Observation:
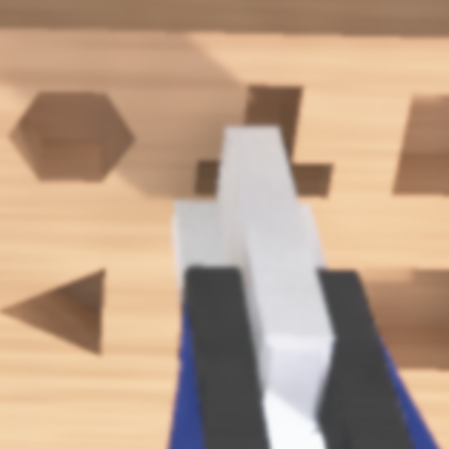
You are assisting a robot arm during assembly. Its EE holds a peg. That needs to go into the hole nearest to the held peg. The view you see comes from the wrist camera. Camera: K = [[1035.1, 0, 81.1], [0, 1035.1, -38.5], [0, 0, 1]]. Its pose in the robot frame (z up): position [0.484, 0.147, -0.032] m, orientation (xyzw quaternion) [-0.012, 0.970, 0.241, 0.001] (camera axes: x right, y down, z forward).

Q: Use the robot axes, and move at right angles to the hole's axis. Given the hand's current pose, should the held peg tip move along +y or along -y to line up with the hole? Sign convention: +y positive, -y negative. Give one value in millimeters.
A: -5.0
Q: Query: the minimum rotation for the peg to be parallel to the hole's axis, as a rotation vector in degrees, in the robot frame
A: [0, 0, 0]
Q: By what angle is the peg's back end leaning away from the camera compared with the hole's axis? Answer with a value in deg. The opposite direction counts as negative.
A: 0.0
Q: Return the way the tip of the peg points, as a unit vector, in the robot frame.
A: [0.00, 0.00, -1.00]
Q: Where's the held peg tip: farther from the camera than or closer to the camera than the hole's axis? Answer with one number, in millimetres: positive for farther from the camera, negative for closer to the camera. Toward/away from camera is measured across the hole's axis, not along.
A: 3.8
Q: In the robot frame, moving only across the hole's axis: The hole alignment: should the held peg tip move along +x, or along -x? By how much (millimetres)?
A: 3.8 mm -x
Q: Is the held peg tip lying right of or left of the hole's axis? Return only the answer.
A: Left
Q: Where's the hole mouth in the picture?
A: (268, 142)
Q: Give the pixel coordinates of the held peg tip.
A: (244, 178)
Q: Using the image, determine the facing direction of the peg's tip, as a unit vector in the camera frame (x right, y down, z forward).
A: [0.01, -0.47, 0.88]
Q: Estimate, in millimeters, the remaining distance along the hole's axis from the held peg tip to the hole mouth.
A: 2.8 mm
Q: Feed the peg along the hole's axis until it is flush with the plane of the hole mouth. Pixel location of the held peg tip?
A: (241, 166)
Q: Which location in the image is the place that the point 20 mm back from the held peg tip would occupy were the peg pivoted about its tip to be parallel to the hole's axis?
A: (262, 269)
